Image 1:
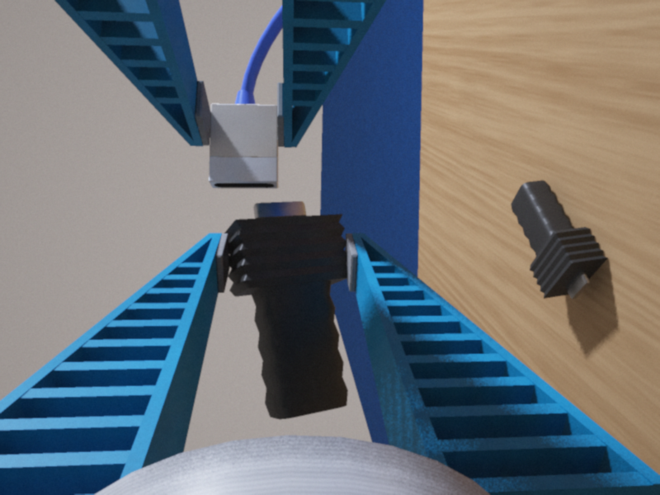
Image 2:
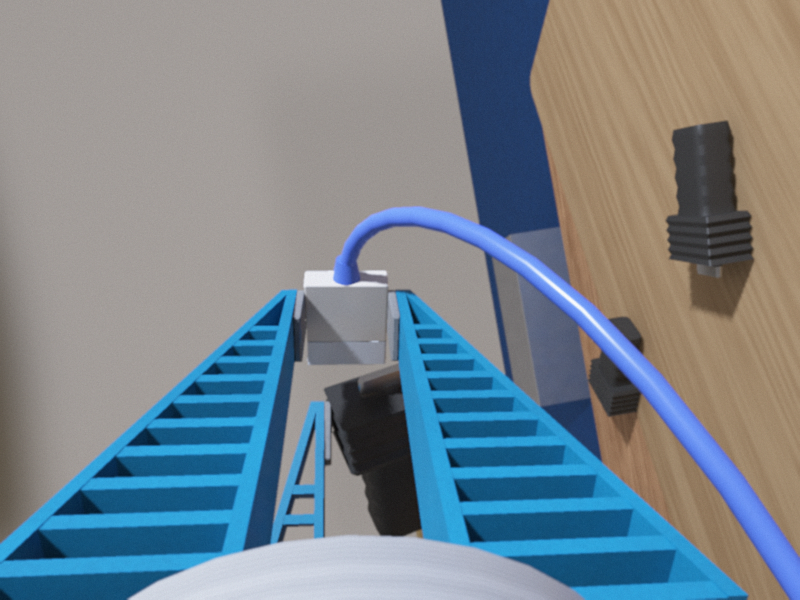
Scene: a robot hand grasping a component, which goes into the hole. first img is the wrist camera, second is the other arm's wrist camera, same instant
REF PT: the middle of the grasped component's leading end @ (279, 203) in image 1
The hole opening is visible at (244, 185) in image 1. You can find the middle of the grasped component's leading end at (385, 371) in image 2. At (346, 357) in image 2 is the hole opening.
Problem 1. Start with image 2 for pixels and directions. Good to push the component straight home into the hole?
No. Tilt the component's rear end 8° to the left, pivoting on its tip. Turn it 18° anticlockwise, as seen from its rear end. Move the component 11.9 mm to the left and 0.9 mm toward the viewer. Then slide it straight in.

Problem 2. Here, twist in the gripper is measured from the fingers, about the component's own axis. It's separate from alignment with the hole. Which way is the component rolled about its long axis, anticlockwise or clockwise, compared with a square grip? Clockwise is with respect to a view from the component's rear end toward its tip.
Clockwise

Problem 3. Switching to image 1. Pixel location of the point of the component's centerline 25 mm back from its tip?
(289, 274)

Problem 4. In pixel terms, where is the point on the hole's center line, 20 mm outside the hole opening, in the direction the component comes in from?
(243, 242)

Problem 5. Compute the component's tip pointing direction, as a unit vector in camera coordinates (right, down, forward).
[-0.15, -0.97, 0.17]

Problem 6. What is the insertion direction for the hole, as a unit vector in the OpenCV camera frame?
[-0.02, -0.98, 0.18]

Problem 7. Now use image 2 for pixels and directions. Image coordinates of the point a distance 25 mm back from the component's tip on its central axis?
(393, 428)

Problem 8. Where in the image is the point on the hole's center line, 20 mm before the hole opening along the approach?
(347, 405)

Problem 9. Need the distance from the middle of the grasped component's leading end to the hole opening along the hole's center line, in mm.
6.2

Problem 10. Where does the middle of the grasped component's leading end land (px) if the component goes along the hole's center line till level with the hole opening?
(385, 355)

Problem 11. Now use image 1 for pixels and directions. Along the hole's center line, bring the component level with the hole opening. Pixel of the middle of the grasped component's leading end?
(279, 186)
